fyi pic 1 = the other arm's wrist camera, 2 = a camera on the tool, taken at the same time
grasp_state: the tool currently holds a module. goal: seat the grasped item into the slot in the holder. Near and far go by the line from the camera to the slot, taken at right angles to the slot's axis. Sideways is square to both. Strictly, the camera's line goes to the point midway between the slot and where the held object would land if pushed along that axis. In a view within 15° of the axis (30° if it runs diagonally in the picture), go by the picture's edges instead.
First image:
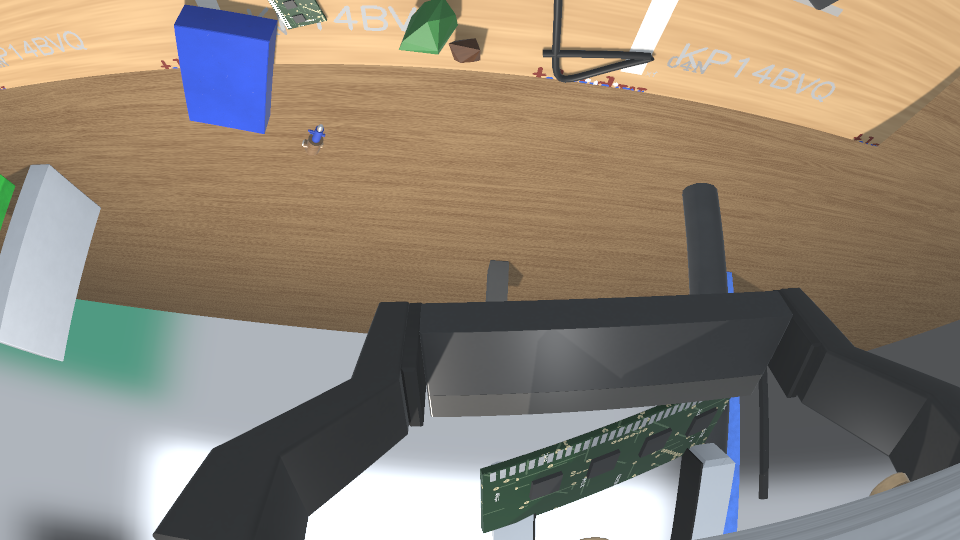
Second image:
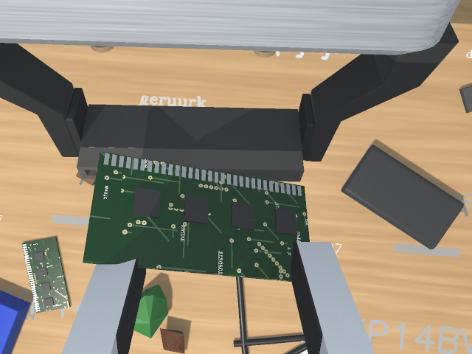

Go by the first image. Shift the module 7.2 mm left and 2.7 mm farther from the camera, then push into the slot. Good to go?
No. Turn the module 17.7 degrees counterclockwise, as seen from its tail end. Then make that move, and push it straight in.
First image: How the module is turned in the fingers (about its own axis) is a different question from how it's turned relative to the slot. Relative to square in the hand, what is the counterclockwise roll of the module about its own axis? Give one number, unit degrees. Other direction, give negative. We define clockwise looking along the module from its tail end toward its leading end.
-17.7
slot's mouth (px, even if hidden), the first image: (600, 395)
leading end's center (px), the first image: (628, 420)
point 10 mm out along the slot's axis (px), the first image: (593, 423)
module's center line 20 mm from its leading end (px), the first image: (610, 466)
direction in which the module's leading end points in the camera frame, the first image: [-0.02, -0.77, -0.64]
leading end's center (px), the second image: (209, 170)
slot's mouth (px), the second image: (192, 174)
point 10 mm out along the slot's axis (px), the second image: (191, 203)
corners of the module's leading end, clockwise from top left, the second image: (104, 151), (301, 185), (298, 187), (103, 154)
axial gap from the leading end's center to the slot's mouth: 1.8 mm
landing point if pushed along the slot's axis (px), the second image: (209, 165)
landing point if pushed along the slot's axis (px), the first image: (630, 415)
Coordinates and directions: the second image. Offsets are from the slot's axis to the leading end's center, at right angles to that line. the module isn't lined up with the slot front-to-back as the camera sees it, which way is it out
forward, toward the camera
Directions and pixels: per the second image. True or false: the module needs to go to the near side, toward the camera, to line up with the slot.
False
